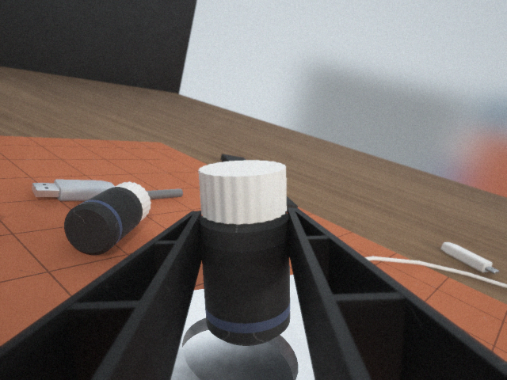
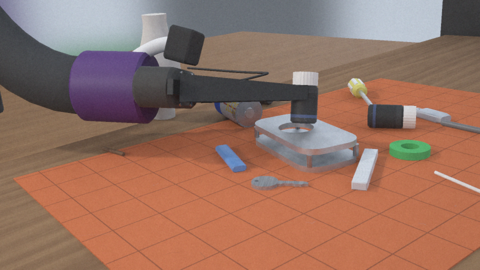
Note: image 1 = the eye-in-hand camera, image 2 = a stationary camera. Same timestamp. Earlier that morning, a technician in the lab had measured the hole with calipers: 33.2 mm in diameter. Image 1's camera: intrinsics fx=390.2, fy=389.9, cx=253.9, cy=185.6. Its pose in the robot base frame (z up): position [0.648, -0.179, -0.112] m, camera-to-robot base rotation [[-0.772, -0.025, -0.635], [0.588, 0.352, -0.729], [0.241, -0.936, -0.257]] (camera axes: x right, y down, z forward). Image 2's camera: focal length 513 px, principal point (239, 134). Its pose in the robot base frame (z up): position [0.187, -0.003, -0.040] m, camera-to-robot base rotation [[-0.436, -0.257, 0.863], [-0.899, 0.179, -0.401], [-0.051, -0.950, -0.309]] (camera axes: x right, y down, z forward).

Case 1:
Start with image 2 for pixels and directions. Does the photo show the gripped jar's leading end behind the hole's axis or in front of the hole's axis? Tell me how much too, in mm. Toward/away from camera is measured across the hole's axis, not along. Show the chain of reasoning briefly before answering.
Image 2: lower end at (303, 123), hole at (296, 127)
Image 1: lower end at (248, 324), hole at (241, 351)
Let g be the gap along the axis, d the offset away from image 2's camera, and s the offset to the right in image 2
s ≈ 6.9 mm
In image 2 it looks 3.5 mm out along the axis: 0.95 g + 0.3 d = 3.5
In image 1 it looks -0.1 mm across the axis (right is positive): -0.97 d - 0.24 s = -0.1
Solving: g = 4.2 mm, d = -1.6 mm
So: In front, 1.6 mm
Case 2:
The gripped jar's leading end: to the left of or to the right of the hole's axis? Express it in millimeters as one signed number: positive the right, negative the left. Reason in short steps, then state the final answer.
Lower end at (303, 123), hole at (296, 127)
Gap along the axis ≈ 4.3 mm
Pushed straight in, it lands at (303, 127)
Its miss has a component of 7.4 px to the right
Scale that way ≈ 1.08 px/mm
Offset = 7.4 / 1.08 = 6.9 mm
So: 6.9
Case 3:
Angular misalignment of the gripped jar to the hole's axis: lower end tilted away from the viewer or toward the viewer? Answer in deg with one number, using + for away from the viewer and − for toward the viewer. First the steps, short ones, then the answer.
If it were straight, the gripped jar would be seen about 73° from end-on
It's seen about 89° from end-on
Its top leans 89 - 73 = 16° away from the viewer, so its lower end points toward the viewer
So: -16
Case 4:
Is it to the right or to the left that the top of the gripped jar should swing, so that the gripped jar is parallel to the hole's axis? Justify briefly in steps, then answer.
Lower end at (303, 123)
30 mm back along its center line: (304, 91)
If it were straight, that would be at (302, 91)
The difference has a component of 2.0 px to the right
At about 1.09 px/mm, that's 2.0 / 1.09 = 1.8 mm
Its top leans asin(1.8 / 30) = 3° that way, so its lower end points to the left
So: Left
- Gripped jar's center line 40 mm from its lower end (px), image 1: (243, 192)
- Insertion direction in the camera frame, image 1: [-0.24, 0.94, 0.26]
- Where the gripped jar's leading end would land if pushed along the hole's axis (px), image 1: (245, 336)
